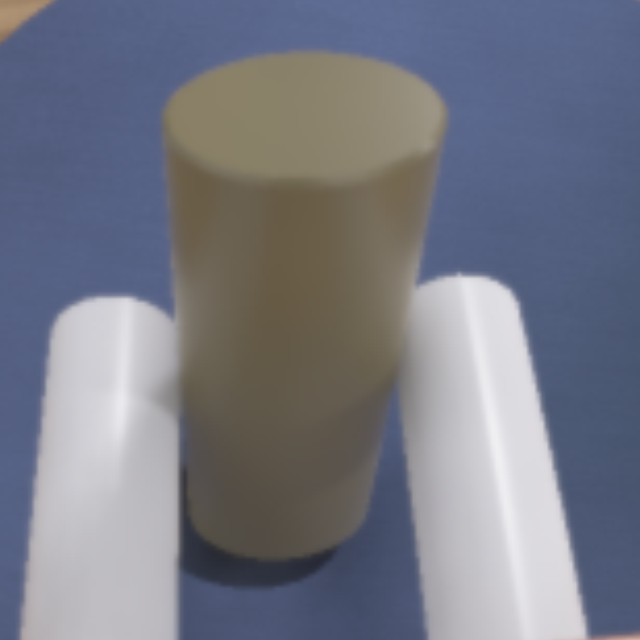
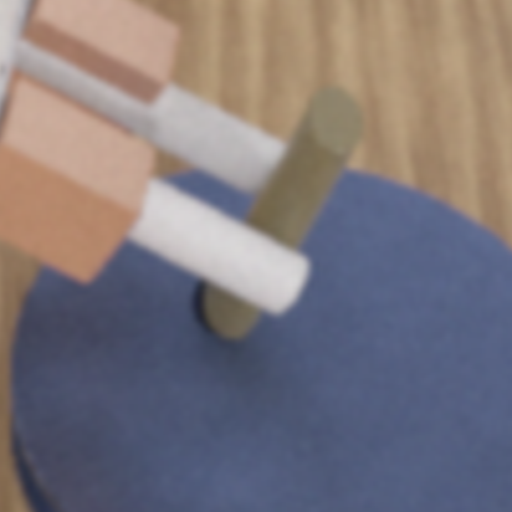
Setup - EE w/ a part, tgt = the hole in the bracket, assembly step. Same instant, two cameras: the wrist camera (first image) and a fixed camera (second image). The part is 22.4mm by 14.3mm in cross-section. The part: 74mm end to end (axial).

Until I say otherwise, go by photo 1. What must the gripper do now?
Swing the part's top 3° to the right and 16° toward the bottom of the picture, pivoting on its tip. Turn it 10° clockwise, as seen from its top. Move the part 4.3 mm to the left and 1.3 mm toward the bottom of the picture. Then guide it straight in.

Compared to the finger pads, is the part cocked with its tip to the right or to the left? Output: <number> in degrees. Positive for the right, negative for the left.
-4
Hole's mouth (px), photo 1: (243, 520)
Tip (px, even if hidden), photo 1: (278, 508)
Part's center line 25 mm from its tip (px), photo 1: (285, 413)
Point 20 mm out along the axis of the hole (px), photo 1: (255, 496)
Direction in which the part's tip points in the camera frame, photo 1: [0.02, 0.58, 0.81]
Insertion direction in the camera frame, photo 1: [-0.04, 0.33, 0.94]
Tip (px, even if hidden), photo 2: (230, 305)
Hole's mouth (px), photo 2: (227, 296)
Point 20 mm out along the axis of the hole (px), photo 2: (232, 246)
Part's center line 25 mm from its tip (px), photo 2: (264, 244)
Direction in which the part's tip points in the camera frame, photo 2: [-0.24, 0.71, 0.66]
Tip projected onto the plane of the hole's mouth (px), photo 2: (229, 310)
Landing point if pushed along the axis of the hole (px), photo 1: (277, 510)

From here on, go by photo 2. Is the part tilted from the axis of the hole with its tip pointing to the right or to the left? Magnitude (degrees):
Left, 16°

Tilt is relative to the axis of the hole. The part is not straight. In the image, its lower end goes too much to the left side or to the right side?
left

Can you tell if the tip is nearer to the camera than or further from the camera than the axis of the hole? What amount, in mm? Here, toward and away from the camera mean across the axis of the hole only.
Nearer, 4.4 mm

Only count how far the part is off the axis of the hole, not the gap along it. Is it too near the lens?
Yes
